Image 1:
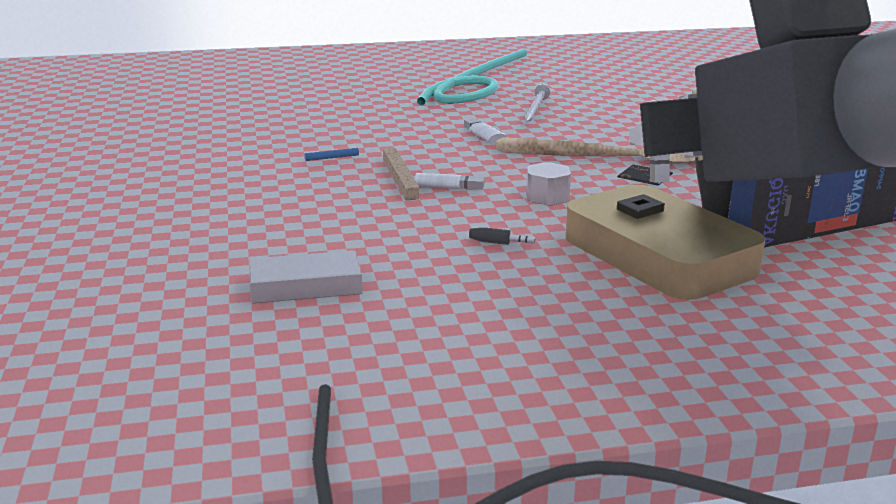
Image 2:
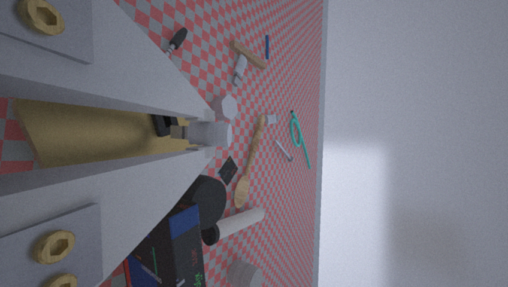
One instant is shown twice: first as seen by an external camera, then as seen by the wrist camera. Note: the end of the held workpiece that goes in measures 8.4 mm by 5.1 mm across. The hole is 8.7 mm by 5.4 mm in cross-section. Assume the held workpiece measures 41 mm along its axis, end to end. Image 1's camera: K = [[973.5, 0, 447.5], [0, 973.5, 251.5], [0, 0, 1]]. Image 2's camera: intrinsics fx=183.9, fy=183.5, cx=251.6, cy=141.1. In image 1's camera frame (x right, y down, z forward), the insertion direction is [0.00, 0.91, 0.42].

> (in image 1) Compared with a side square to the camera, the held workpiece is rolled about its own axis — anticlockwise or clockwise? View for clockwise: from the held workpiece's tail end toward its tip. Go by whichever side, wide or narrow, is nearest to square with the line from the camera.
anticlockwise
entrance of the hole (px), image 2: x=167, y=121
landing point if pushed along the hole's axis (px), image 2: x=163, y=131
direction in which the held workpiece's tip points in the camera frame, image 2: [-0.95, -0.07, 0.32]
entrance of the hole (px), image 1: x=640, y=202
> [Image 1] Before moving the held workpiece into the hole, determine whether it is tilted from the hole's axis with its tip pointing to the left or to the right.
right
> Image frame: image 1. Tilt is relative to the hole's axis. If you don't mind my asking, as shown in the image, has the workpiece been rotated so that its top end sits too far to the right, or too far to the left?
Its top end sits 5° too far to the left.
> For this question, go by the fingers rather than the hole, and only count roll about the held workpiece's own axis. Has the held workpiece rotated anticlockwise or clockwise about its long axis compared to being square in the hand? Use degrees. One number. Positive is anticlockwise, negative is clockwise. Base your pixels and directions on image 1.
0
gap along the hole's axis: 12 mm
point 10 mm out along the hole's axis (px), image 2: x=176, y=120
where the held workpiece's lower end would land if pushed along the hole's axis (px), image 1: x=657, y=202
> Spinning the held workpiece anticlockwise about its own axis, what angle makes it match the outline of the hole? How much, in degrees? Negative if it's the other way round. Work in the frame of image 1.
15
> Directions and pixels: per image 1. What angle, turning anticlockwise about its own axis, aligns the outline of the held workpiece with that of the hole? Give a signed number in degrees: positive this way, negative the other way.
15
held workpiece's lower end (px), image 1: x=659, y=181
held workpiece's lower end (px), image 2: x=173, y=131
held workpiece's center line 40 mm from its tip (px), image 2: x=227, y=135
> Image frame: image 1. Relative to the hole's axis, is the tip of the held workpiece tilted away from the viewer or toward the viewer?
toward
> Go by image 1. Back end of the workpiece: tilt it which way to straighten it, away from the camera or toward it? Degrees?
Toward the camera, 15°
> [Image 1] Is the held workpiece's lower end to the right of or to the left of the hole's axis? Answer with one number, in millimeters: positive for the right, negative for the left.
8
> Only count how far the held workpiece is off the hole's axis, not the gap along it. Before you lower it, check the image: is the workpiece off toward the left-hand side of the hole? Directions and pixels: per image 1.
No
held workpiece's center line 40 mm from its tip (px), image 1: x=660, y=103
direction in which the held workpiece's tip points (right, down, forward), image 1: [0.02, 0.99, 0.16]
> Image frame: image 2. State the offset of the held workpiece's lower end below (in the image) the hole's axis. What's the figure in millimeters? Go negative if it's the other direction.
7
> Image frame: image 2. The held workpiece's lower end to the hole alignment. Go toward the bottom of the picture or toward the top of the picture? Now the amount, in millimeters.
up, 7 mm
